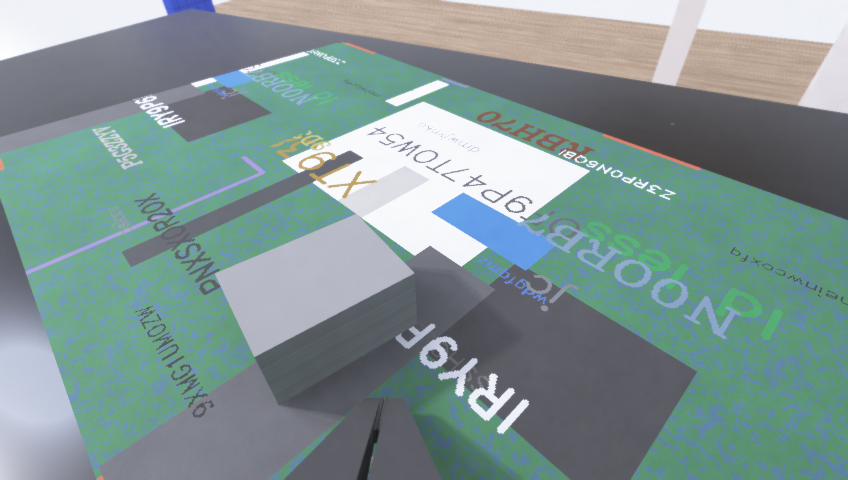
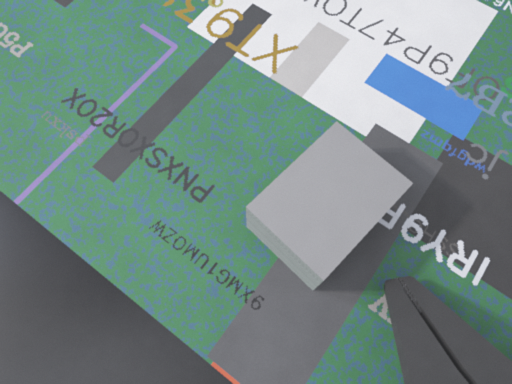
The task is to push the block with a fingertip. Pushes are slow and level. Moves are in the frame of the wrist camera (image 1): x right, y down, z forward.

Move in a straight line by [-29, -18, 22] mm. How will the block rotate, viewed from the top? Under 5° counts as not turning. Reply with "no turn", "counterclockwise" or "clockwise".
clockwise

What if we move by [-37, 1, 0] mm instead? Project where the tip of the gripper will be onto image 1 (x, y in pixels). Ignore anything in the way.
[274, 406]

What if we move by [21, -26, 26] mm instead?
[443, 314]

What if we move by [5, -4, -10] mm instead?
[397, 403]

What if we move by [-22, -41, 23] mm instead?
[335, 276]

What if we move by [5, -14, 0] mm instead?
[398, 362]
